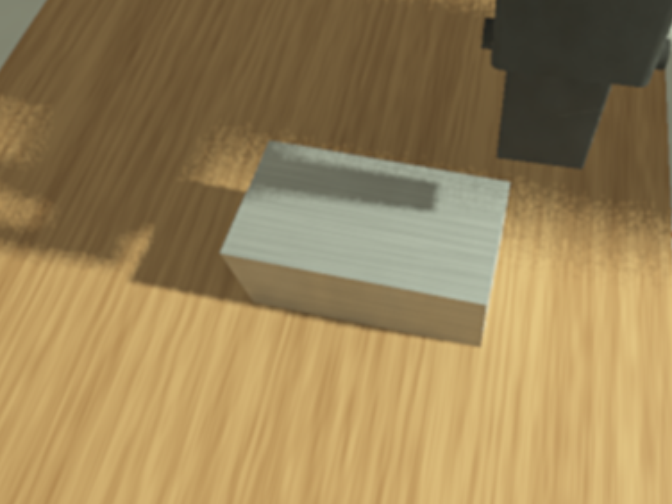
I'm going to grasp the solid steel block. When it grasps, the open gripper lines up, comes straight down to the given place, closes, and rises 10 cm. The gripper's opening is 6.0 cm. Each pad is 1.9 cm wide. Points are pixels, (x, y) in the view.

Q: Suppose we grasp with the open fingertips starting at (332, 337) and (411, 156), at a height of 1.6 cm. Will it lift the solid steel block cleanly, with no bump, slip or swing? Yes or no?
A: Yes
